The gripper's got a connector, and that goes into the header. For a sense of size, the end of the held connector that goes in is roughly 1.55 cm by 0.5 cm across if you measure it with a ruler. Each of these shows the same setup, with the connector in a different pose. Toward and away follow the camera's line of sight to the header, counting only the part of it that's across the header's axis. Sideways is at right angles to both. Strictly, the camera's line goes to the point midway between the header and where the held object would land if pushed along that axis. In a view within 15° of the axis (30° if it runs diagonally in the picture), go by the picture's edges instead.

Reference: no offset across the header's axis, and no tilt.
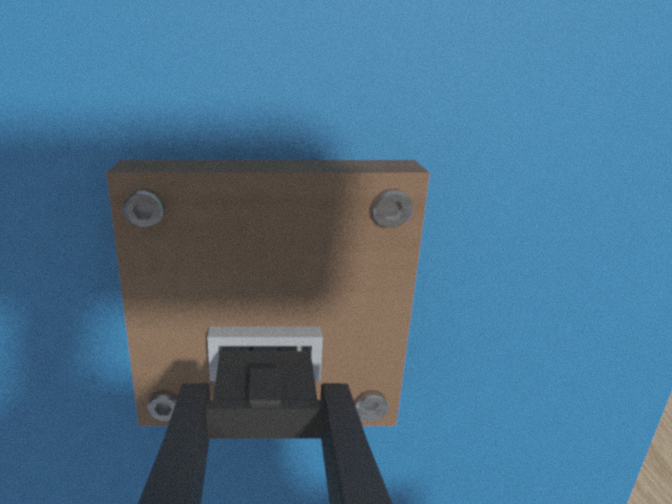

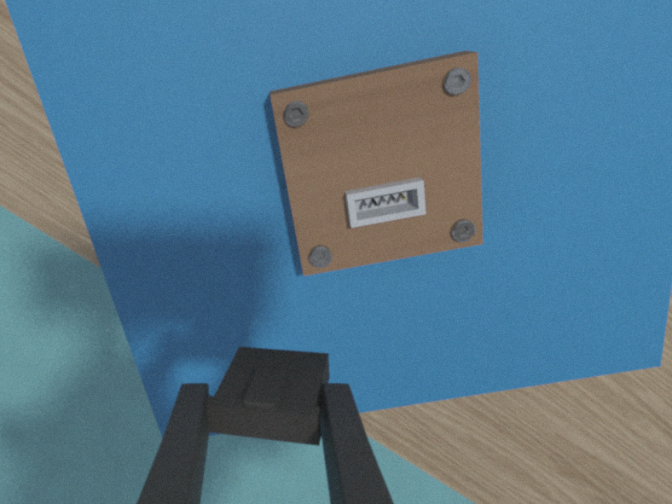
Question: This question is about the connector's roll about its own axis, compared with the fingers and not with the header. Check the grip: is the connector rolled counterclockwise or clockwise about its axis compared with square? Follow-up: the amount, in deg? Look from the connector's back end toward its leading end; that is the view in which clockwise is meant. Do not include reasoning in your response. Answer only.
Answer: counterclockwise, 5°
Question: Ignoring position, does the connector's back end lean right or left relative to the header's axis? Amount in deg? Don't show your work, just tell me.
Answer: left, 15°

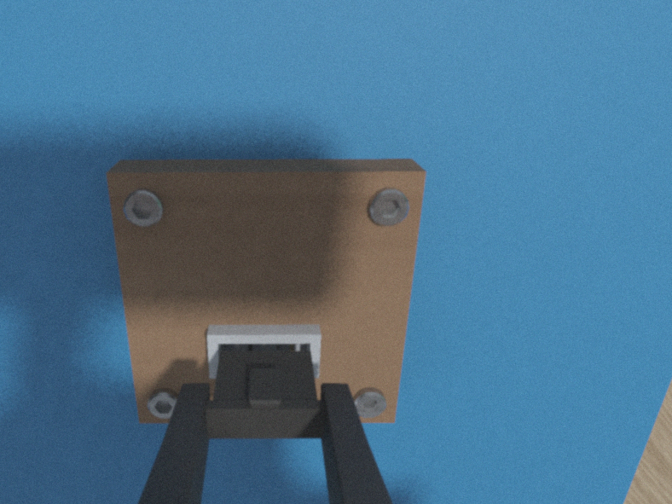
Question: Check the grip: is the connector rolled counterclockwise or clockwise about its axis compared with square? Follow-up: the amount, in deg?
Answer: 0°
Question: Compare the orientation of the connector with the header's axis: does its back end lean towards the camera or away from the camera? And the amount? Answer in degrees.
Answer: 0°
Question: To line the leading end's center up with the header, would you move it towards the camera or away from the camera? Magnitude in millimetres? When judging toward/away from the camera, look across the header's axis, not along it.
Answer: away, 0.1 mm
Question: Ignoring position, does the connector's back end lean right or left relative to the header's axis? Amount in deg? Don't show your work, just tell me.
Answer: 0°

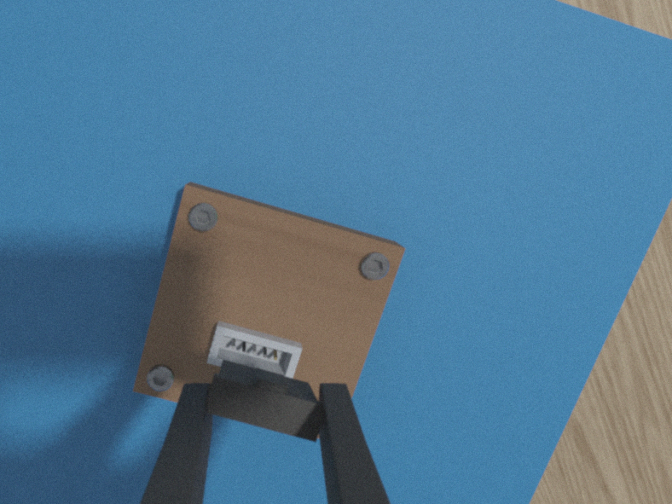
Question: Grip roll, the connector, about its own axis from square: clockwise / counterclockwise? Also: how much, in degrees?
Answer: clockwise, 16°
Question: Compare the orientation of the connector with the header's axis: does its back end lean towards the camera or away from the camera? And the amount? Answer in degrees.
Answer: towards, 13°
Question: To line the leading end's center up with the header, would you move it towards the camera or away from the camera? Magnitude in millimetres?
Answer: away, 5.2 mm
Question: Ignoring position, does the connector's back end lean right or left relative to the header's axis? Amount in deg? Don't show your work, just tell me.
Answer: right, 1°

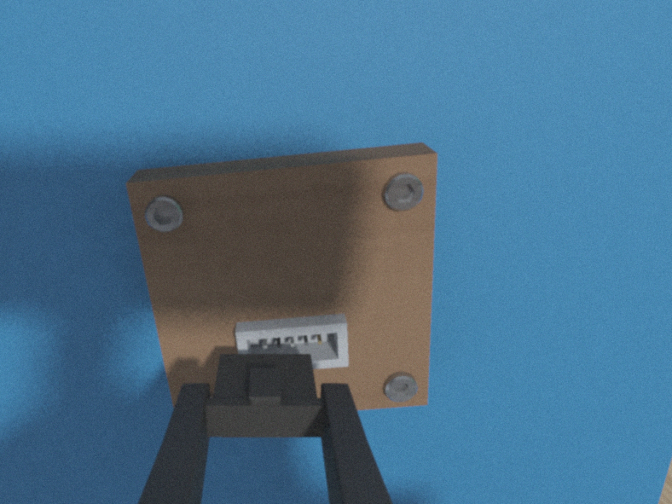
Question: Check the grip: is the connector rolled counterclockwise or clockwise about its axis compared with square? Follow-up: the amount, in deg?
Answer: 0°
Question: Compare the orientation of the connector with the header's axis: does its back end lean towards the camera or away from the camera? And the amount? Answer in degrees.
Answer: towards, 4°
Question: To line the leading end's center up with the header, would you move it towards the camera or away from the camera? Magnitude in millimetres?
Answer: towards, 0.5 mm

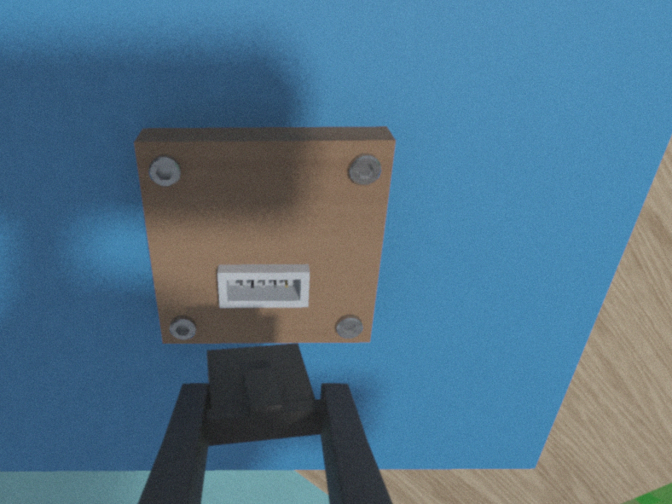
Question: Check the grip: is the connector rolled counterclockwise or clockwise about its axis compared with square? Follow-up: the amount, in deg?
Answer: clockwise, 1°
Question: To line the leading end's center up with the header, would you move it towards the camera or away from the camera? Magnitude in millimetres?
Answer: away, 4.2 mm
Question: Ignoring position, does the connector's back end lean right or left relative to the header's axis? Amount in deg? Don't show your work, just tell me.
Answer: right, 8°
